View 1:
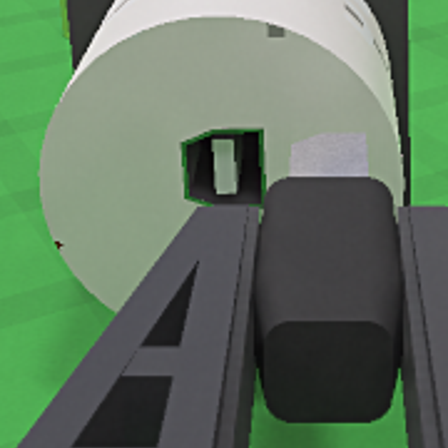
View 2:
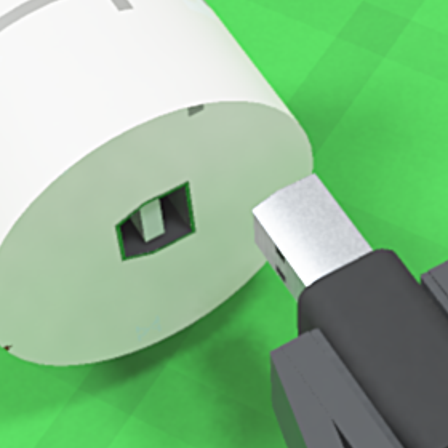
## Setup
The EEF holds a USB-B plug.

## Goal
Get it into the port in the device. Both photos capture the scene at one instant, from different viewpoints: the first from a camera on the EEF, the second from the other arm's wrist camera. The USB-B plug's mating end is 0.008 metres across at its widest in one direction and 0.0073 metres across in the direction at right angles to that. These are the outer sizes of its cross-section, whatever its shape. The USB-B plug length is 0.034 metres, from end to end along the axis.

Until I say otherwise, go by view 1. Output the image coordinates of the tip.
(328, 169)
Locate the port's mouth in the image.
(224, 169)
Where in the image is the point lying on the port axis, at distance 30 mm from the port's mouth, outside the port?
(194, 328)
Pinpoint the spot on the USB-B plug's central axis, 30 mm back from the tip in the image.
(328, 342)
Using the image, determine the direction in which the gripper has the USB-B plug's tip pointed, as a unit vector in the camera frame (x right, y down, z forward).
[0.00, -0.31, 0.95]
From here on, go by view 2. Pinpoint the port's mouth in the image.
(155, 224)
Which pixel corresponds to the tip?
(283, 209)
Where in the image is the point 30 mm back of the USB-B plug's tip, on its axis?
(442, 427)
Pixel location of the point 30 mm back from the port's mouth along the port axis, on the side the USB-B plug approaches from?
(301, 440)
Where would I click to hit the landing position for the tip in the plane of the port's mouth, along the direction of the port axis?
(246, 159)
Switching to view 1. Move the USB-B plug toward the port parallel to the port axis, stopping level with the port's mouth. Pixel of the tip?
(328, 137)
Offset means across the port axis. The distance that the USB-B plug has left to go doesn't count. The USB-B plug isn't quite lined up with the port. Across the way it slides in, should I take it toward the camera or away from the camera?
away
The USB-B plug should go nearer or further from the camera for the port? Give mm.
Further, 4.9 mm.
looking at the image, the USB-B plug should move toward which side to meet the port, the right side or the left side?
the left side
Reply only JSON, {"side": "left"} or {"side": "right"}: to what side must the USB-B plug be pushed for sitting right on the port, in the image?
{"side": "left"}
